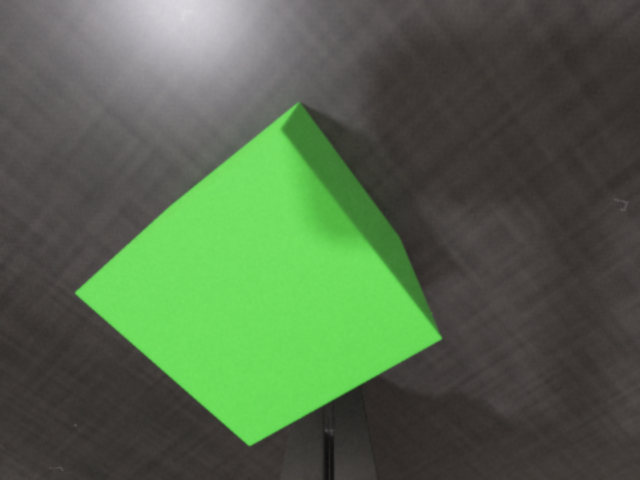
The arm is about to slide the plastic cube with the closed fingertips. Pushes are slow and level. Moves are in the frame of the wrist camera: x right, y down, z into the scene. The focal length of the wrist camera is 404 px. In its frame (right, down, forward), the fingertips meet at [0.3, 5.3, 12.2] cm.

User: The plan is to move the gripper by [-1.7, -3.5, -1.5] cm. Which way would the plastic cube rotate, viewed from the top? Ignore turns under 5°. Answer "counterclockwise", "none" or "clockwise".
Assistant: clockwise

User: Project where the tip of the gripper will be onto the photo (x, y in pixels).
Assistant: [265, 309]

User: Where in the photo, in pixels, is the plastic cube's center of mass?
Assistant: [276, 258]

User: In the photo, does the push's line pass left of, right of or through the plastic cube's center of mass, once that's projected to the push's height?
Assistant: Left of it

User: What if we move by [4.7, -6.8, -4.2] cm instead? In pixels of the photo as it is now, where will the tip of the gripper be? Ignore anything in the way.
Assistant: [567, 164]

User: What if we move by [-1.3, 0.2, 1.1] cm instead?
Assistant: [289, 409]
